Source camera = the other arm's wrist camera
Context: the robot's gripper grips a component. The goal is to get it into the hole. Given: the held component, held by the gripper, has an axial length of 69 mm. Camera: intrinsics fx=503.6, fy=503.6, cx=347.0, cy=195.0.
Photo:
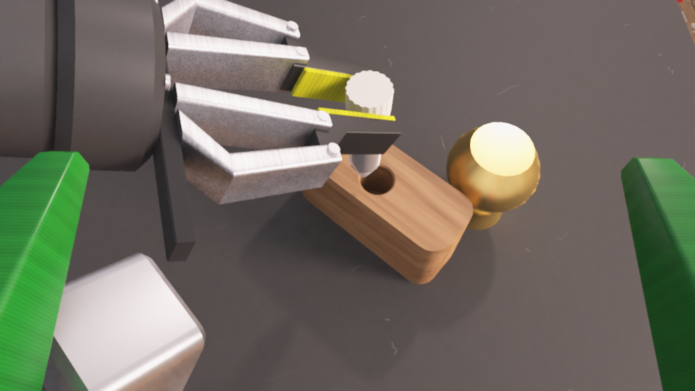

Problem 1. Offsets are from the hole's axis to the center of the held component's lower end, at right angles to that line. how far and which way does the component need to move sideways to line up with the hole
8 mm right
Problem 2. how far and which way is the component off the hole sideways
8 mm left
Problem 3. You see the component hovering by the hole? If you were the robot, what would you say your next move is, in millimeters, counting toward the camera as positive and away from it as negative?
-3 mm
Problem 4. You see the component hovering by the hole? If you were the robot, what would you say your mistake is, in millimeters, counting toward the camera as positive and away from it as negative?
+3 mm
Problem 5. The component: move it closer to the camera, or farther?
Farther
